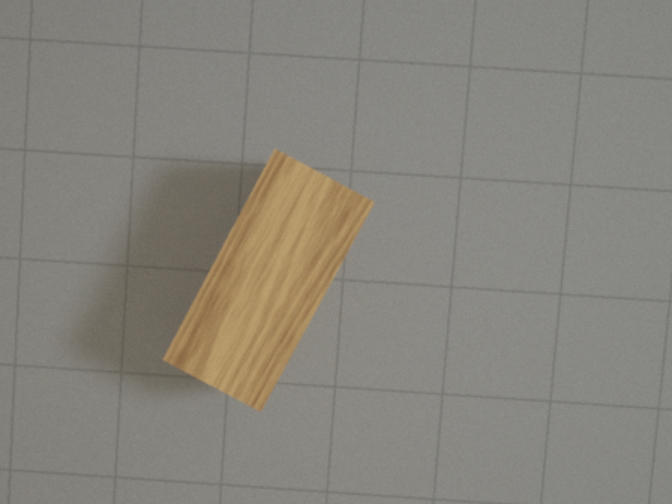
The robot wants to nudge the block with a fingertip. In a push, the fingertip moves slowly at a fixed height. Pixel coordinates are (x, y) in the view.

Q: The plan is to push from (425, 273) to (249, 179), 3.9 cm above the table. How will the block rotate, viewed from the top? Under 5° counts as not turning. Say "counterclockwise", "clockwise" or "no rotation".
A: counterclockwise
